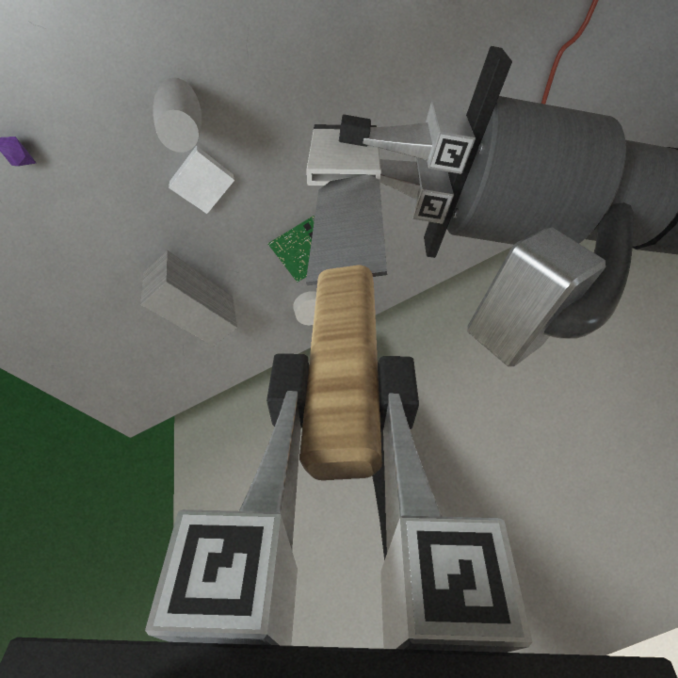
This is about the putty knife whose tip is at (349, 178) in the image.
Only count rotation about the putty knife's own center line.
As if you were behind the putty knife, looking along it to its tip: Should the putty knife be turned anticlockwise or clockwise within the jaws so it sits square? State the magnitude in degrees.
clockwise, 11°
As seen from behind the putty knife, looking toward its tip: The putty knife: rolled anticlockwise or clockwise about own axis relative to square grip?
anticlockwise
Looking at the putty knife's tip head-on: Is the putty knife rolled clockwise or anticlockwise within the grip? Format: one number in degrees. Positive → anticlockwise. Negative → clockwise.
-11
